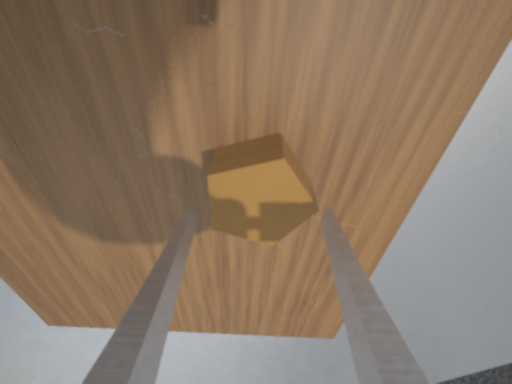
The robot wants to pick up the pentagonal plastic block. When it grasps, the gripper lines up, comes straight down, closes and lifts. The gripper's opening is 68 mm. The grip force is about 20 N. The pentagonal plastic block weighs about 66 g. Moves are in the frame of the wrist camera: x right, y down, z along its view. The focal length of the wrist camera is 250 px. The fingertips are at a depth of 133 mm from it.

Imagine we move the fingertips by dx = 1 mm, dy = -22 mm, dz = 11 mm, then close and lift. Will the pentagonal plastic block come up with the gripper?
Yes

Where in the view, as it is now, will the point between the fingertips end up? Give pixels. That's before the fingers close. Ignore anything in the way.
(259, 175)

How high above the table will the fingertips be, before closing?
12 mm
